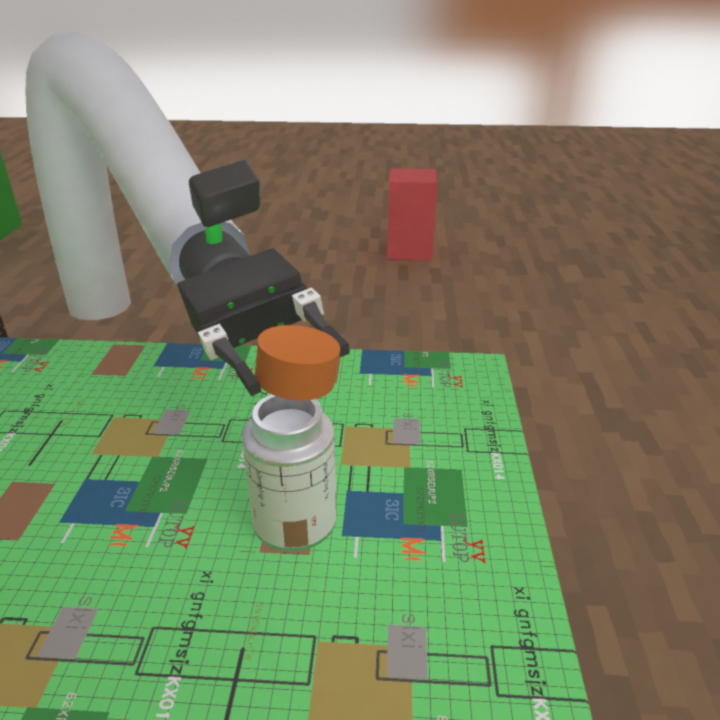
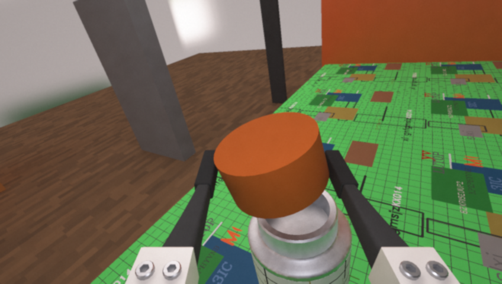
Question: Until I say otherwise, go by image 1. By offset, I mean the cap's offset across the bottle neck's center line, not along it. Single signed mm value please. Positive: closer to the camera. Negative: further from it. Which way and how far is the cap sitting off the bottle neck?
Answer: -3.7
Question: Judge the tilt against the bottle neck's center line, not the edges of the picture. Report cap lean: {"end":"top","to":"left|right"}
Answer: {"end":"top","to":"right"}
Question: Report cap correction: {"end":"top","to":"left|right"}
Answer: {"end":"top","to":"left"}
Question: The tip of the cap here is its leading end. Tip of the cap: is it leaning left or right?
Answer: Left.
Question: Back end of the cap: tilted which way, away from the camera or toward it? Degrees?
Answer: Away from the camera, 3.5°
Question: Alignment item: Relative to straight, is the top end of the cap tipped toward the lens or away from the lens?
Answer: The top end is tipped 3.5° away from the lens.
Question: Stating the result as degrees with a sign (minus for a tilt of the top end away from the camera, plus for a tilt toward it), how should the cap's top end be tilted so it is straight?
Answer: +3.5°
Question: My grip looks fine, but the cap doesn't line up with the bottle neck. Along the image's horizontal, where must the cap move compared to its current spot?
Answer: To the left of it.
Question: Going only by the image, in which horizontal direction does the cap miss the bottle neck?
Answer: Rightward
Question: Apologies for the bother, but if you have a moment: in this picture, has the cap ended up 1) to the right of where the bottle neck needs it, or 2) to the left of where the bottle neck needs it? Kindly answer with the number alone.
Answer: 1
